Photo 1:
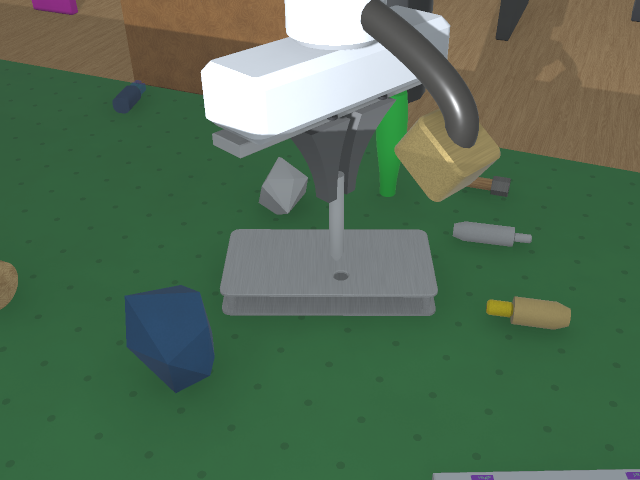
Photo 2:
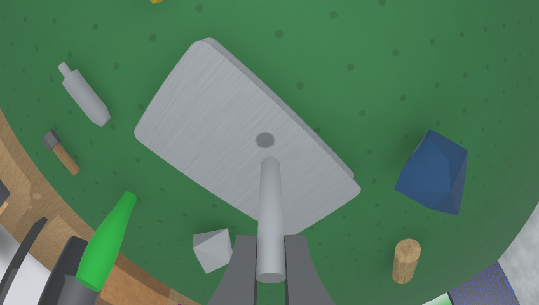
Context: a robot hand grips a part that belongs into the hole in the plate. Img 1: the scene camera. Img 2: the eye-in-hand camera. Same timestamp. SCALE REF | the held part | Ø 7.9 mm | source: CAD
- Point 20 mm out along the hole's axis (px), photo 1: (341, 246)
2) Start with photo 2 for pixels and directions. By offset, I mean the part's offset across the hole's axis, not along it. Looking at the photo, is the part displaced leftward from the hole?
No
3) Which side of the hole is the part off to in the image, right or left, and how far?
Right, 2.0 mm
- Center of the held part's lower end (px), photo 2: (270, 157)
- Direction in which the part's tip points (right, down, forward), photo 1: [0.01, 0.83, 0.55]
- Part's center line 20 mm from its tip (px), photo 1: (336, 228)
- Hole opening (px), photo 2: (265, 141)
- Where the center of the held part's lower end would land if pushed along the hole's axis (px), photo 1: (336, 275)
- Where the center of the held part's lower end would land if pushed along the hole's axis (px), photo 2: (269, 144)
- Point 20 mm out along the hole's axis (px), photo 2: (265, 167)
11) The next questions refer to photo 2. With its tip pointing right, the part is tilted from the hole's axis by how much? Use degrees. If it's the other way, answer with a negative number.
2
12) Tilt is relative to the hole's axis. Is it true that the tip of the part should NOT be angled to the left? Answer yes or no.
no
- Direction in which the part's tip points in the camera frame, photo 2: [0.00, -0.58, 0.81]
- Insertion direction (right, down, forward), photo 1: [0.01, 0.80, 0.60]
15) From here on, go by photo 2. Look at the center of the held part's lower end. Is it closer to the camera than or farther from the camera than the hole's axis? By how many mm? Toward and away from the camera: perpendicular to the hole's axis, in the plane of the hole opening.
1.6 mm farther
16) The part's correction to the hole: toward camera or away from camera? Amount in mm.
Toward camera, 1.6 mm.
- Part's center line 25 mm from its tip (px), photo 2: (270, 201)
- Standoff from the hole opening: 11.5 mm
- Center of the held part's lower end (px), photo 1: (336, 259)
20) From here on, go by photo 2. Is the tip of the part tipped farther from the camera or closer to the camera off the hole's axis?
Closer
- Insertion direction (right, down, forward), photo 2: [-0.03, -0.55, 0.84]
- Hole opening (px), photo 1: (340, 275)
